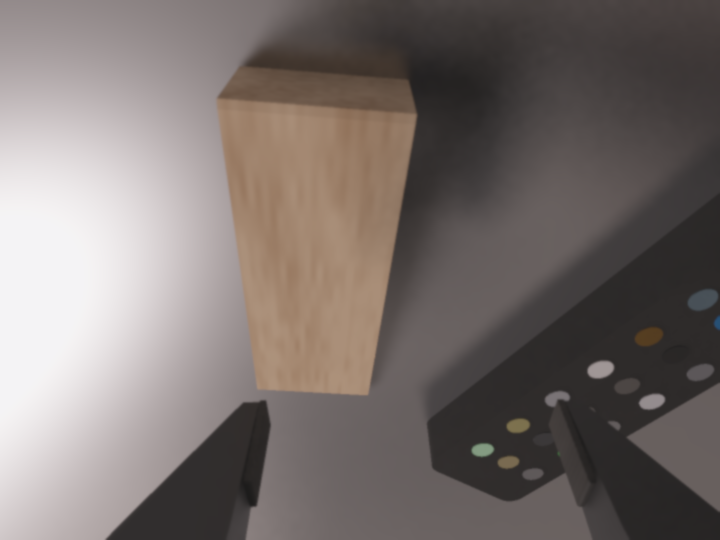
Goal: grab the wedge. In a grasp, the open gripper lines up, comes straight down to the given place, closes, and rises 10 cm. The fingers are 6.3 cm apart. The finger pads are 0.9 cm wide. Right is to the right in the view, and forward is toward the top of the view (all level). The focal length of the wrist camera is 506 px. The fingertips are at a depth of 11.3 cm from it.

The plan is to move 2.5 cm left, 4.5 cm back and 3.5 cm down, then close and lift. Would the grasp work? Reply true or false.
false
